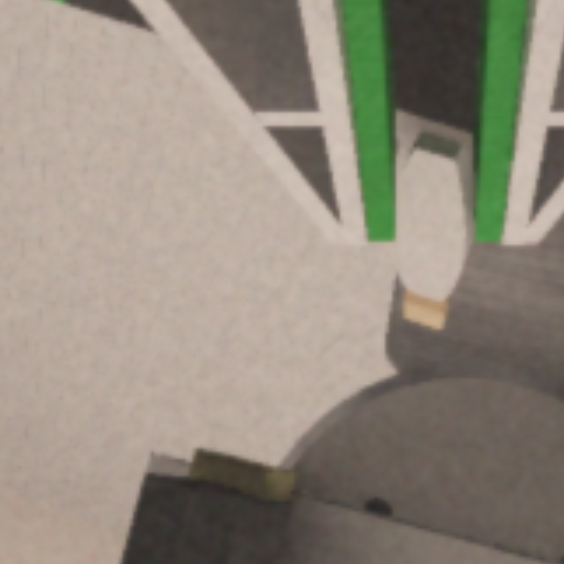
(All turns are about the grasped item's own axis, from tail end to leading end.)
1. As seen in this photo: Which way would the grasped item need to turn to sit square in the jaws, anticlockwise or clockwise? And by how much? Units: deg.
anticlockwise, 19°

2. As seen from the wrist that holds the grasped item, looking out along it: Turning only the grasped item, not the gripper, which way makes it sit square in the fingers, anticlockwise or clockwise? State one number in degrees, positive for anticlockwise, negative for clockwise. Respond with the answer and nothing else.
19
